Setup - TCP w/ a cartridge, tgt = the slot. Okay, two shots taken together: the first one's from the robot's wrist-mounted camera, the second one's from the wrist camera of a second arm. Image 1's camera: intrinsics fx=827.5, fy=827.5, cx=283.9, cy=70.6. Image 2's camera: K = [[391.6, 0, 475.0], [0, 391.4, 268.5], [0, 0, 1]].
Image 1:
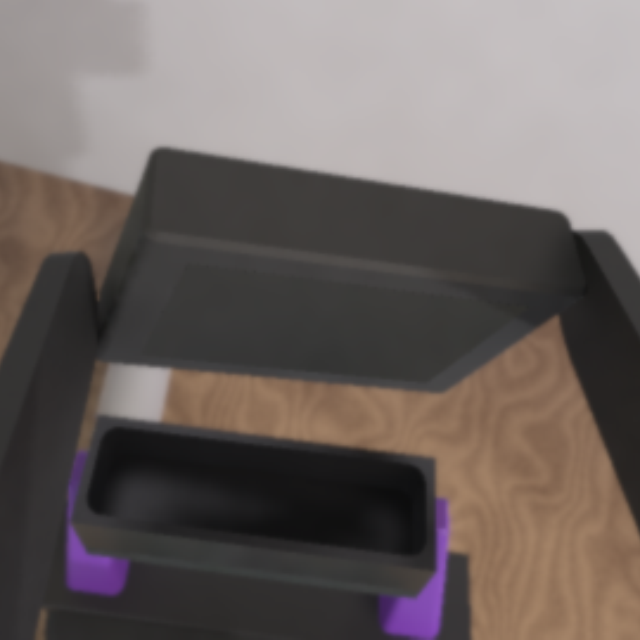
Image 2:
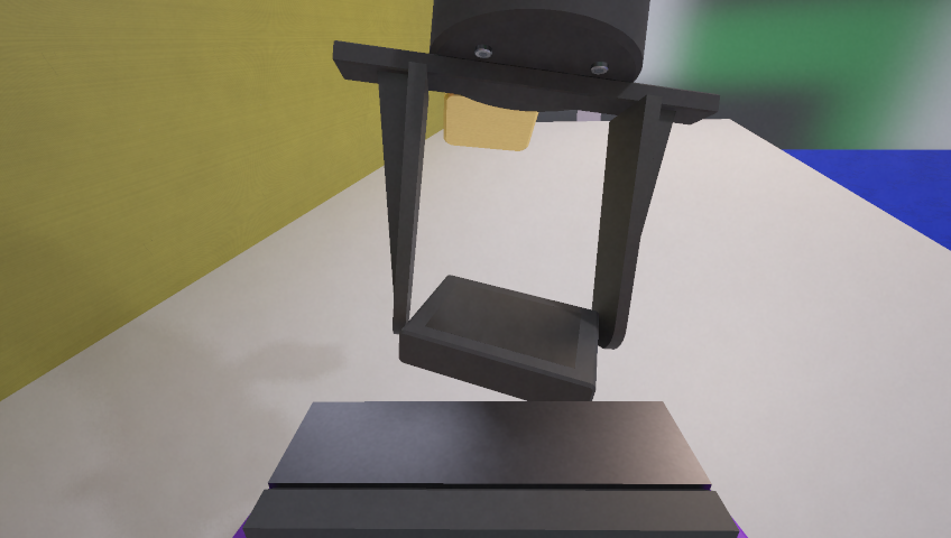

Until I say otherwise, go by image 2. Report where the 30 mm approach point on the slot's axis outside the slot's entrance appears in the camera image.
[485, 347]
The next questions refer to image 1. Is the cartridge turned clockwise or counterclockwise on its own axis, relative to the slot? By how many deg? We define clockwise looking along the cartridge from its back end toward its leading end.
counterclockwise, 8 degrees
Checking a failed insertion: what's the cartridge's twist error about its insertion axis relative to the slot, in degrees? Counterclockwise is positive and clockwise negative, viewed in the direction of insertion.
8°
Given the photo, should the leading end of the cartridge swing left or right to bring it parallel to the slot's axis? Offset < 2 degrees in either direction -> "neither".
right
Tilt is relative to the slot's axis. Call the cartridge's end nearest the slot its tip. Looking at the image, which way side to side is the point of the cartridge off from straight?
Left
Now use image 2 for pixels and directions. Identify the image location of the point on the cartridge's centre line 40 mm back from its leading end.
[517, 305]
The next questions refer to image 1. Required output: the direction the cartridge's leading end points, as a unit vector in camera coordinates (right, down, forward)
[-0.31, 0.60, 0.73]
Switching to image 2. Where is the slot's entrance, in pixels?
[486, 439]
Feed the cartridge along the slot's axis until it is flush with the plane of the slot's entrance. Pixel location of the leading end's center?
[491, 483]
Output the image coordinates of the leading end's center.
[489, 374]
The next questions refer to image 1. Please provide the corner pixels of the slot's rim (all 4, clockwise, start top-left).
[104, 424], [426, 466], [426, 558], [82, 512]
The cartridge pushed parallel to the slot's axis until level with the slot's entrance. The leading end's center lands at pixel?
[272, 419]
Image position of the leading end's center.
[278, 340]
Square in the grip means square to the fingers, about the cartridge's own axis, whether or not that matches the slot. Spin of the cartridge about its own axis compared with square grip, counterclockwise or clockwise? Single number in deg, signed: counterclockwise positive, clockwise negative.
-1
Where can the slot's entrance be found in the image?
[258, 488]
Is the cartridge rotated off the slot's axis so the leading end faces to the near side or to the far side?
far side
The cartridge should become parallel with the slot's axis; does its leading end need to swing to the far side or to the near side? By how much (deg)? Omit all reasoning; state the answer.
near side, 2 degrees
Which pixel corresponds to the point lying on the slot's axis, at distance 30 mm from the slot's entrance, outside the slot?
[262, 429]
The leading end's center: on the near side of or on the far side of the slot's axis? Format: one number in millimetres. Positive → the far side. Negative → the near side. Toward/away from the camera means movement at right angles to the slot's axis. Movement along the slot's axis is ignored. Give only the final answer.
+12
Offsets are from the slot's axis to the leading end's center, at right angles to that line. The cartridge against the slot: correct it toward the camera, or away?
toward the camera
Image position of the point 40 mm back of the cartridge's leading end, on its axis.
[380, 221]
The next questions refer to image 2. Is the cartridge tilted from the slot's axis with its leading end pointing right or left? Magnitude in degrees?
left, 16 degrees
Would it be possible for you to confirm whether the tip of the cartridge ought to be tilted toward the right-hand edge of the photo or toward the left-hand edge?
It ought to be tilted toward the right-hand edge.
